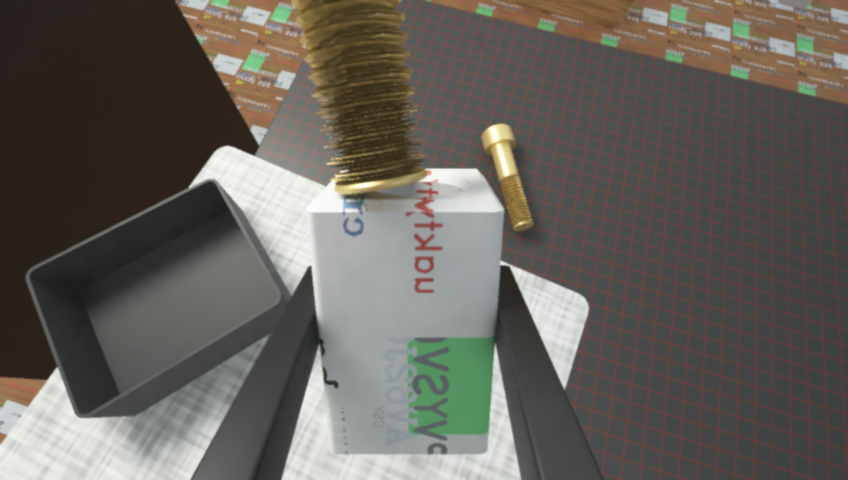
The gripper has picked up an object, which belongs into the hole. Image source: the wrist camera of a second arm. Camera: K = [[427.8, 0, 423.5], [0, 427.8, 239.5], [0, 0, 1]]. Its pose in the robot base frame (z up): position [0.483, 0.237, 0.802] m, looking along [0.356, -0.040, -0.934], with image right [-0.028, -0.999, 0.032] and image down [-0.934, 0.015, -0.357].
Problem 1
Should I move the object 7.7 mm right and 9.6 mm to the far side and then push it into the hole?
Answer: Not yet. Tilt the object's back end 9° right and 6° to the near side, pivoting on its leading end. Then make that move, and slide it straight in.

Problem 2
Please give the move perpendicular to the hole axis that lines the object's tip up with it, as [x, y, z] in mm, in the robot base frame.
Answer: [6.4, -7.6, -7.3]

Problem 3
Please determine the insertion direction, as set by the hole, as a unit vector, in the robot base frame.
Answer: [-0.75, 0.00, -0.66]

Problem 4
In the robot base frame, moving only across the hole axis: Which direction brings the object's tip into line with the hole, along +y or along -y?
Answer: -y

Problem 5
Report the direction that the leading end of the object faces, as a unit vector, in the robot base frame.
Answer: [-0.81, -0.16, -0.57]
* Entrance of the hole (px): (418, 182)
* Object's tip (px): (381, 184)
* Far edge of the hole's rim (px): (416, 173)
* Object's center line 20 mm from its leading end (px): (362, 80)
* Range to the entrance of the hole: 9.7 cm
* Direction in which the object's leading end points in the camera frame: [0.16, 0.96, 0.25]
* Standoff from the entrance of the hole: 1.9 mm
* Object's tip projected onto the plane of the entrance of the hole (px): (382, 193)
